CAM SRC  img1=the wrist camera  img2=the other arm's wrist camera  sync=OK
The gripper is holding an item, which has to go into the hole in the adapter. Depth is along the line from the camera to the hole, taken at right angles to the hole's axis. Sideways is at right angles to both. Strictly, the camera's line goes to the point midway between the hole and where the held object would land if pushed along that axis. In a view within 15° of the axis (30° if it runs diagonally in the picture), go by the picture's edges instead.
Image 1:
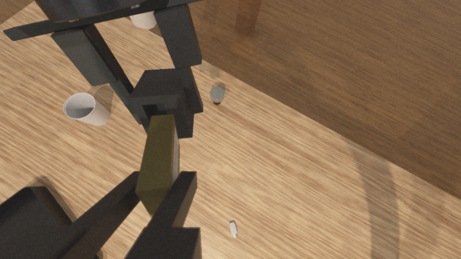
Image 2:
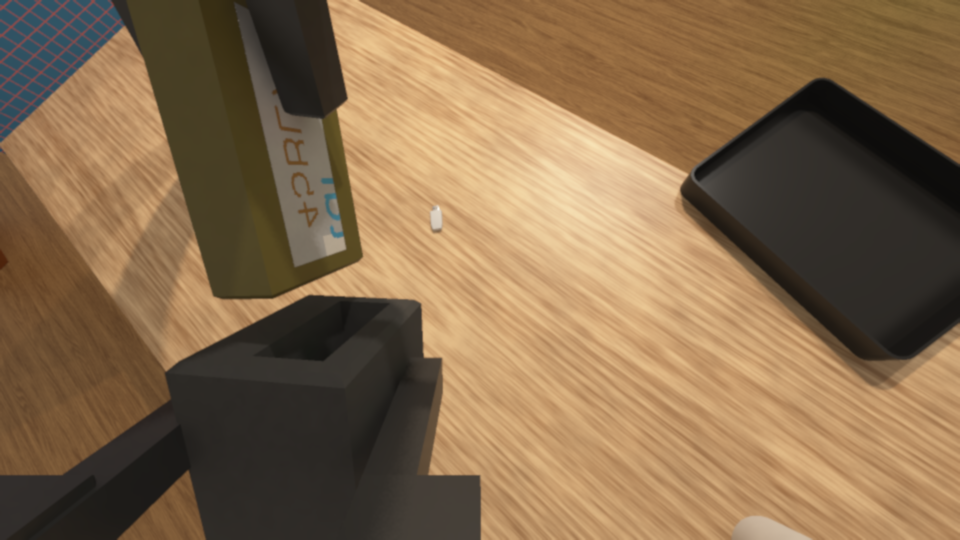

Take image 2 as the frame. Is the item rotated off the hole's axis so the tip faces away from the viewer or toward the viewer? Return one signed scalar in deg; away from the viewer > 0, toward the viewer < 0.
-3
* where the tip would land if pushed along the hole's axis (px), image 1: (169, 121)
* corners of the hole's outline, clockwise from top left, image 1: (141, 105), (163, 103), (174, 135), (156, 137)
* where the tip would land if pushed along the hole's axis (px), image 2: (307, 322)
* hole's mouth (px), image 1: (159, 121)
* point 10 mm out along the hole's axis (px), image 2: (329, 287)
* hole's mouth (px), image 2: (333, 325)
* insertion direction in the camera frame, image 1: [-0.11, -0.68, 0.72]
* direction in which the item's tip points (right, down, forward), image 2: [0.09, 0.97, 0.24]
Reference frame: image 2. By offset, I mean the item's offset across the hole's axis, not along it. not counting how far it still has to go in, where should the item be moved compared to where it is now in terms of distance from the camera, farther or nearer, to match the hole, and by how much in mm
nearer, 4.8 mm
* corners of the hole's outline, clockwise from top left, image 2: (252, 356), (340, 300), (390, 303), (323, 361)
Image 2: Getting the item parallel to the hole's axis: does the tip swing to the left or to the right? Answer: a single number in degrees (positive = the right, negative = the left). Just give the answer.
-5
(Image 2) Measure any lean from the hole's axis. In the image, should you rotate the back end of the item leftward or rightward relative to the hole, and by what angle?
Rightward, 5°
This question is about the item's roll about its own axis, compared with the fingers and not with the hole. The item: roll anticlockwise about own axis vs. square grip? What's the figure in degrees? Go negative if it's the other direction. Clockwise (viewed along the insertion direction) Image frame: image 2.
-5
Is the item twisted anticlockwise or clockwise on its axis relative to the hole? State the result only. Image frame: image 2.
clockwise
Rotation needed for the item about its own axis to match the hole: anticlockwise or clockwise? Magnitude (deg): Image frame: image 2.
anticlockwise, 5°
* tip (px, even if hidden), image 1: (167, 131)
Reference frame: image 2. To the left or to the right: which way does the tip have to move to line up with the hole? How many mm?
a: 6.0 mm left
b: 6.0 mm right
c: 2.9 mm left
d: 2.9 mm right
b
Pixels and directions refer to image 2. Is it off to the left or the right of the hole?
left
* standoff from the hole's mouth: 11.9 mm
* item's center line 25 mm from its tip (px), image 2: (278, 175)
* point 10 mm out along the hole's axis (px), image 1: (157, 130)
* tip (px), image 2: (301, 277)
